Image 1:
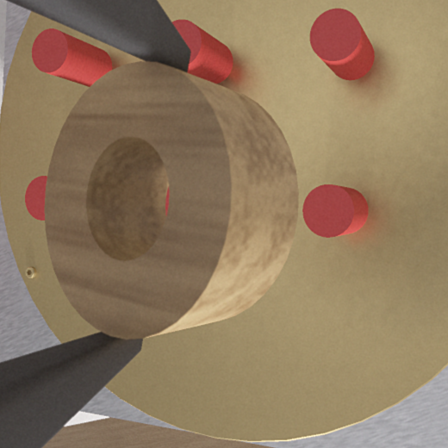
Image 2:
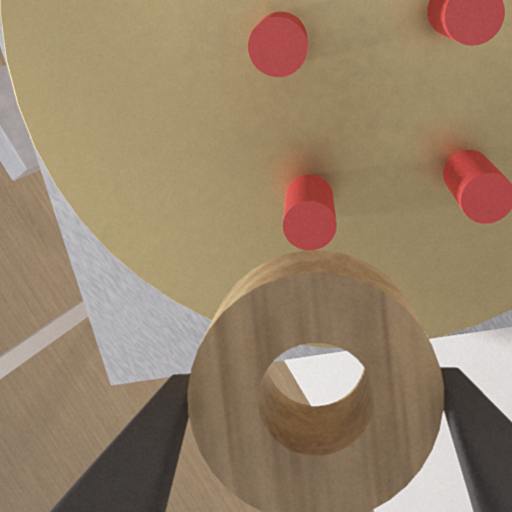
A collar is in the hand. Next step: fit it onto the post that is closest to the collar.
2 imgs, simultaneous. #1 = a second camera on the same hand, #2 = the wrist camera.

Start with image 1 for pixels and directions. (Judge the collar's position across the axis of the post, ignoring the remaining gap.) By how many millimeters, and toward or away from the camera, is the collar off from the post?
4.8 mm away from the camera.
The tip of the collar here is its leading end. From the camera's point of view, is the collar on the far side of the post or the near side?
The far side
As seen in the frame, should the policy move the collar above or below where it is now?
Below
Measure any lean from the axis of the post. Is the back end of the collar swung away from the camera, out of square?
Yes
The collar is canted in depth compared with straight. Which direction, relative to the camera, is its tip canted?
Toward the camera
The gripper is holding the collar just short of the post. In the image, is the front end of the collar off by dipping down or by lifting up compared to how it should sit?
down
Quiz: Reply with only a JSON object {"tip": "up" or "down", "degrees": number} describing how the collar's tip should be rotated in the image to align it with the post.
{"tip": "up", "degrees": 2}
